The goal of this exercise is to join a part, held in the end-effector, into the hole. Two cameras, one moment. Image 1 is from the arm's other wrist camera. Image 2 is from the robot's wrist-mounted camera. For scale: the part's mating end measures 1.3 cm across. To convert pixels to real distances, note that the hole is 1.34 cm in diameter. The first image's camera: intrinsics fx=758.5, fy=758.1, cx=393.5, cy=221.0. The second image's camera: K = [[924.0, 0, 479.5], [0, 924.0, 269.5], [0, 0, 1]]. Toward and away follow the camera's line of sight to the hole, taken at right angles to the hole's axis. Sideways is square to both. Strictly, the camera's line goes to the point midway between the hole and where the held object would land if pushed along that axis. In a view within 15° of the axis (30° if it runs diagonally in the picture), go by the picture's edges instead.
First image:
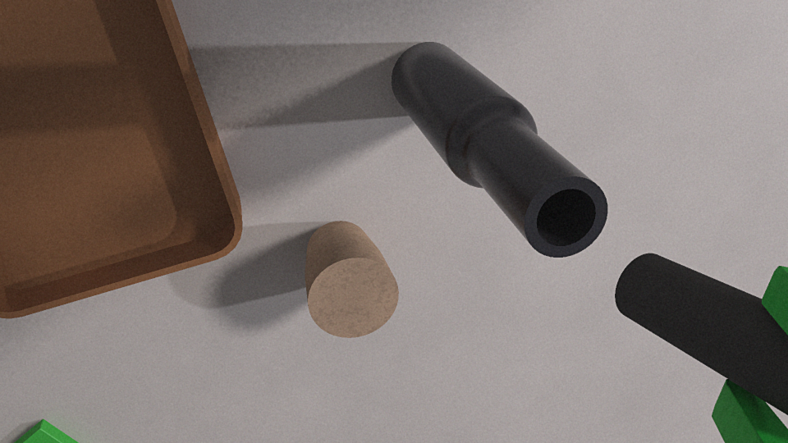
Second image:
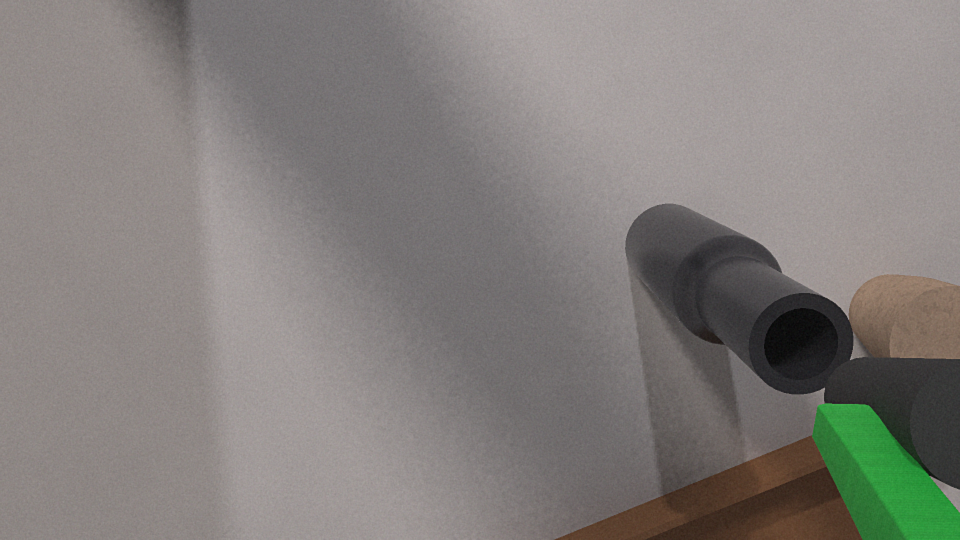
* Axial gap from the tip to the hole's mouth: 31.8 mm
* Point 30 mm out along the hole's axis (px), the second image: (869, 394)
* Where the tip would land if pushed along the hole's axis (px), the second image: (794, 344)

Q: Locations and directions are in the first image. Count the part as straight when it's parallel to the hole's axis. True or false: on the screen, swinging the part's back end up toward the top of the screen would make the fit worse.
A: True
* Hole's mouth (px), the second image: (801, 344)

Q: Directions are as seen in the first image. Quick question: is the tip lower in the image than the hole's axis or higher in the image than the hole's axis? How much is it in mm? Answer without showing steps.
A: 1.0 mm higher
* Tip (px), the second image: (866, 398)
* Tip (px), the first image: (641, 285)
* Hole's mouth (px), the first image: (566, 218)
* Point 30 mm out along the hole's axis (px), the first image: (634, 286)
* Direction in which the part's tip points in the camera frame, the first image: [-0.45, -0.30, 0.84]

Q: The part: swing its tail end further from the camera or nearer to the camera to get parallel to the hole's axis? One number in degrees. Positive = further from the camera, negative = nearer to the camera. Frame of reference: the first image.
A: -7.3

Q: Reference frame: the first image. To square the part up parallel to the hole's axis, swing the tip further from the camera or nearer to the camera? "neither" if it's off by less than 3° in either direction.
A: Further
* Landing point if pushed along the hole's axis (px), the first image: (567, 213)
